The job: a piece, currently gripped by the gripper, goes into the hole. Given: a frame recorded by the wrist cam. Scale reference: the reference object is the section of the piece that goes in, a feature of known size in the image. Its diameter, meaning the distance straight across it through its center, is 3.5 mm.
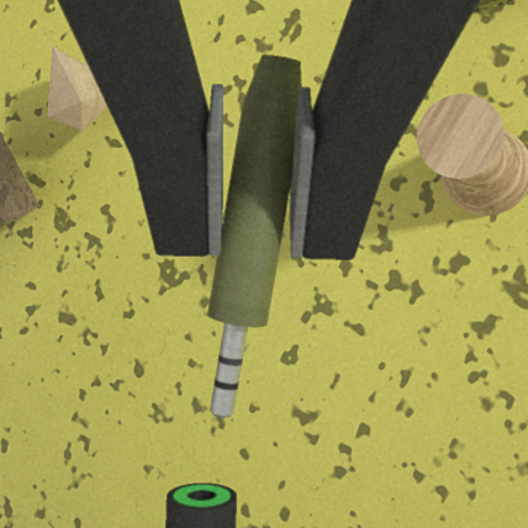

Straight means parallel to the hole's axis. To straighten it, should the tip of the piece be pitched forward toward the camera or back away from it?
The tip should be pitched forward toward the camera.
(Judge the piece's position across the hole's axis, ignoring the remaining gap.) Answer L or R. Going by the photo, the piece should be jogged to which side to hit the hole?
L
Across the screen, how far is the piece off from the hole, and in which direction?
2.4 mm to the right
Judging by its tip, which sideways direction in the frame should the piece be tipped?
Right
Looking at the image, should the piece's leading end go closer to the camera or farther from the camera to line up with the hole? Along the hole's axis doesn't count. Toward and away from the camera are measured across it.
Closer
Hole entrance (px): [201, 495]
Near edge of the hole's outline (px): [201, 501]
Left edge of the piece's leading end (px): [212, 413]
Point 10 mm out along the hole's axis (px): [203, 423]
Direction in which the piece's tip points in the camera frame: [-0.17, 0.99, 0.02]
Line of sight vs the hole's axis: 70°
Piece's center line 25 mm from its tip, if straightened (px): [225, 240]
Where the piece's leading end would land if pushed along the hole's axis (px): [218, 491]
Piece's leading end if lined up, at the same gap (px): [204, 417]
